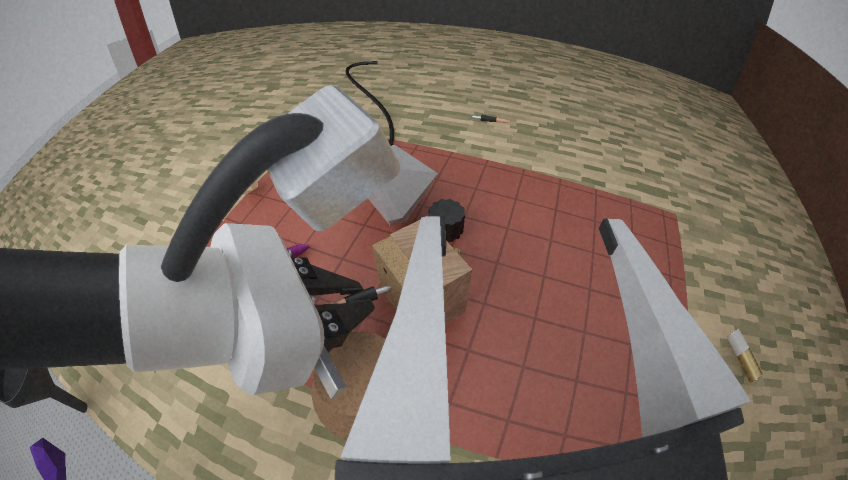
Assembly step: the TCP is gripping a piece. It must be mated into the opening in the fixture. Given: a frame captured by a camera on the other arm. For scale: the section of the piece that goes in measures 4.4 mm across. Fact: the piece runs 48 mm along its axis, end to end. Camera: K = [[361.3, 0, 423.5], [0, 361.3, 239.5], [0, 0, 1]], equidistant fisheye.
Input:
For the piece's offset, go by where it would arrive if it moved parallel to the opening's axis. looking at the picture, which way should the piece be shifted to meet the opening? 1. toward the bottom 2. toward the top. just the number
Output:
2
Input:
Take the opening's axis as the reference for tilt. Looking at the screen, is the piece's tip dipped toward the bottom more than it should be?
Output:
Yes
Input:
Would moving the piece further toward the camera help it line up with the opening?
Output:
No
